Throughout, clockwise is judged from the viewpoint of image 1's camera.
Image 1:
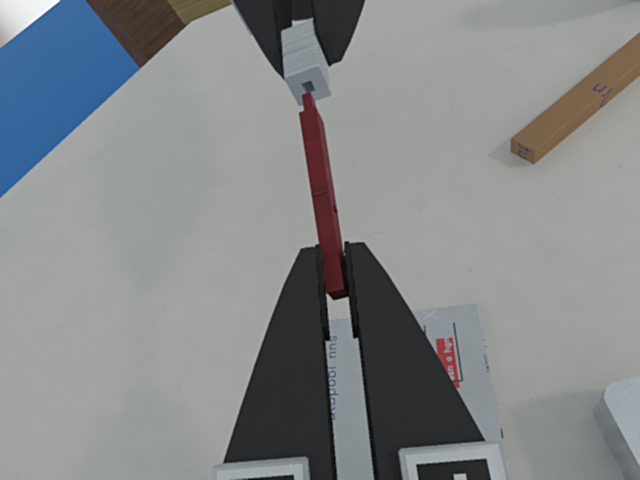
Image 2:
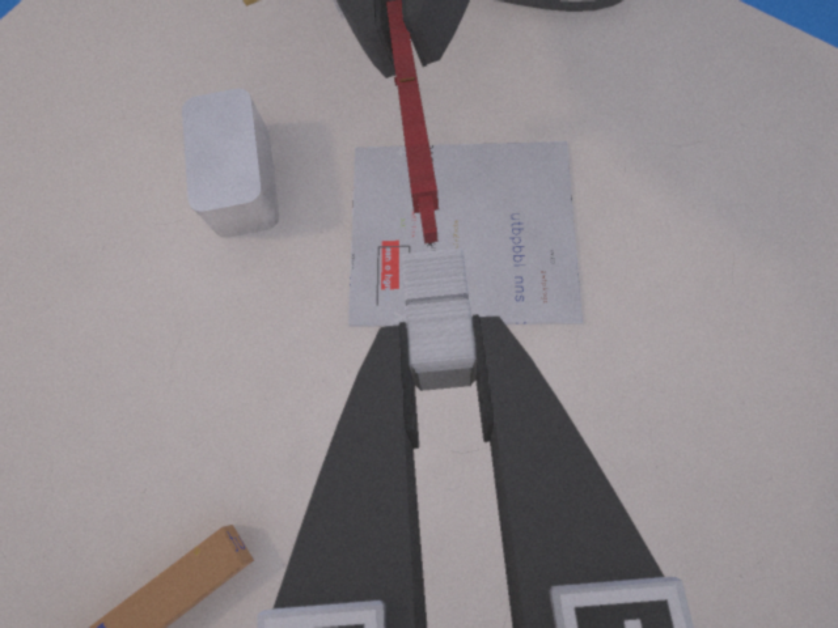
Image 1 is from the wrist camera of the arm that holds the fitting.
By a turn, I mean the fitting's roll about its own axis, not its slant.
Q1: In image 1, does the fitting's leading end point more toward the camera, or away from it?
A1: away
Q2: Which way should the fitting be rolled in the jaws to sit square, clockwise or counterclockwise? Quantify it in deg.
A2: clockwise, 15°
